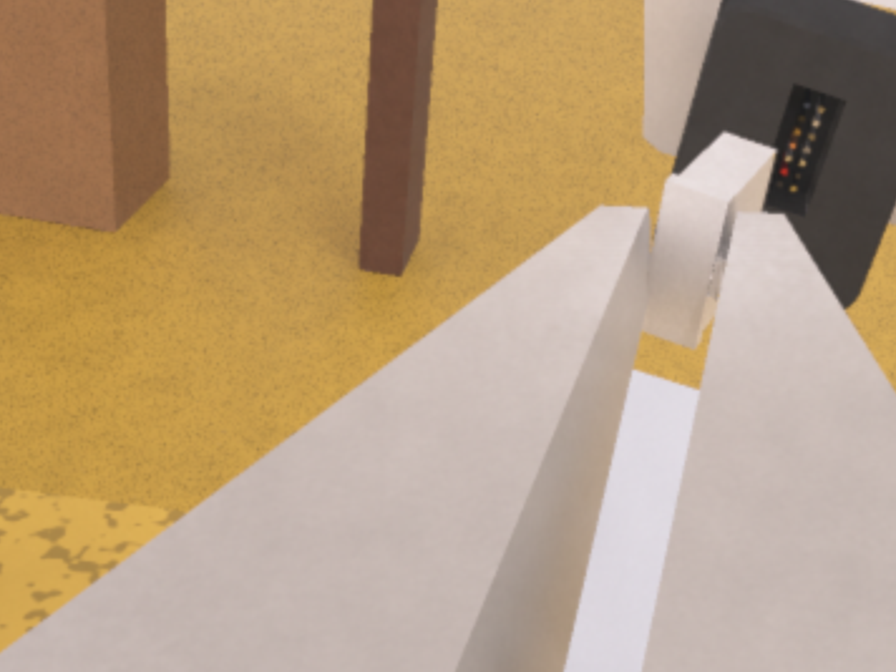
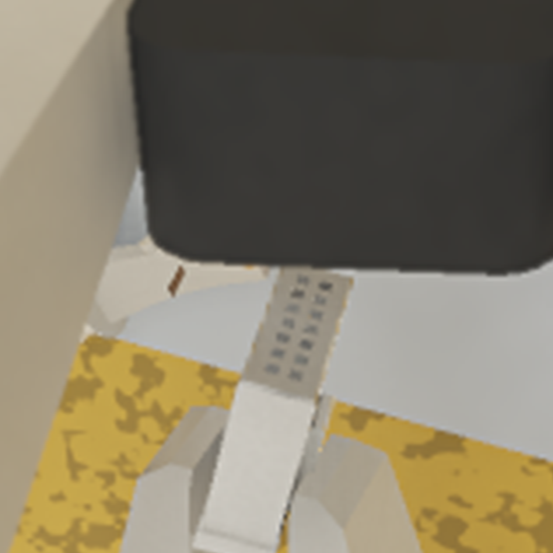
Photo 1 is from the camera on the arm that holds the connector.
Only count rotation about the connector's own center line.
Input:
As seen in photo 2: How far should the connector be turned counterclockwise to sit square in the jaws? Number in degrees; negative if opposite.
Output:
-12

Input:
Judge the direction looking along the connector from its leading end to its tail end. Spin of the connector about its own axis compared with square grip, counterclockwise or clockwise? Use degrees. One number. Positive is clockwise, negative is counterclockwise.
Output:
-12

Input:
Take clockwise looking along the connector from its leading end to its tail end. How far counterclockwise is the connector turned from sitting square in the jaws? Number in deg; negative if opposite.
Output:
+12

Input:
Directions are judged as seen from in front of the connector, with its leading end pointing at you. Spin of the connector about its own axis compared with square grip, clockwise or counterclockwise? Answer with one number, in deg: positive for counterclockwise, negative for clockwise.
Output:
+12
